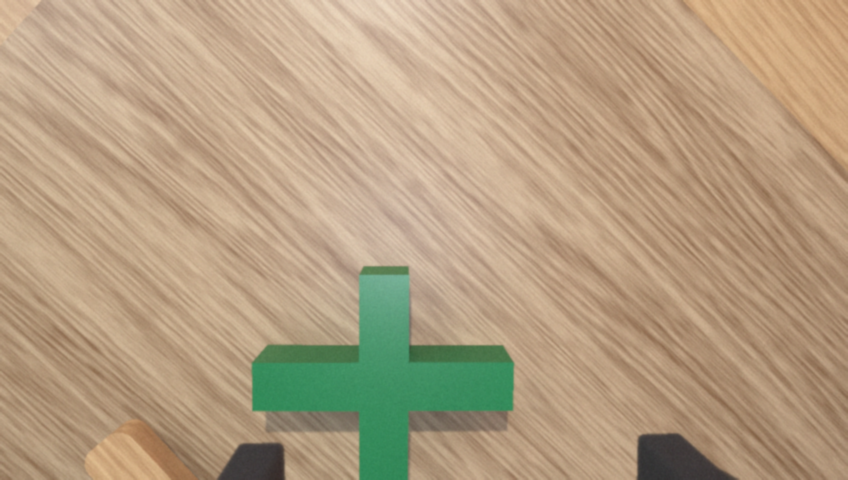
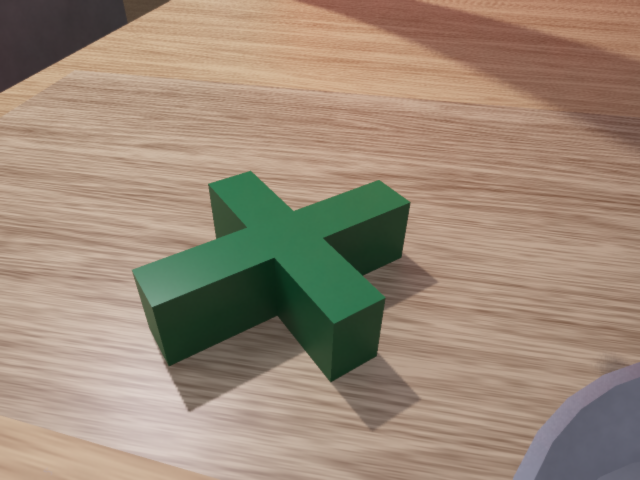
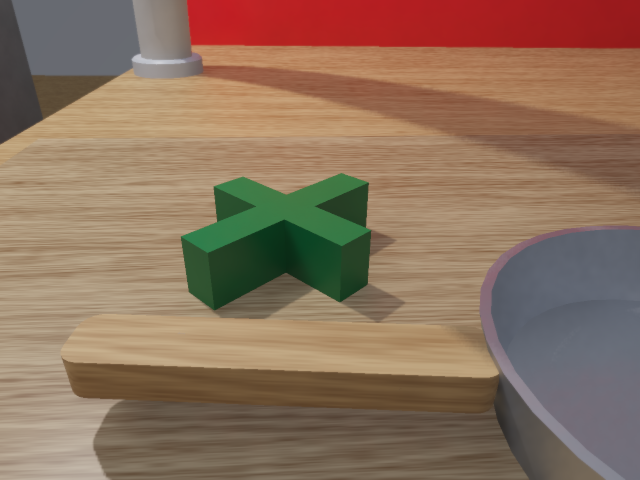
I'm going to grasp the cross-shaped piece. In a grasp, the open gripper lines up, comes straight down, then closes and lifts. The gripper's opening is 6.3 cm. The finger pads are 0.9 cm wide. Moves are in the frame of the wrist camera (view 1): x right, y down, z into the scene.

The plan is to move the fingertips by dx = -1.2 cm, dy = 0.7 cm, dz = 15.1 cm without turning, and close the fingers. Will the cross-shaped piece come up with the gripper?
No.
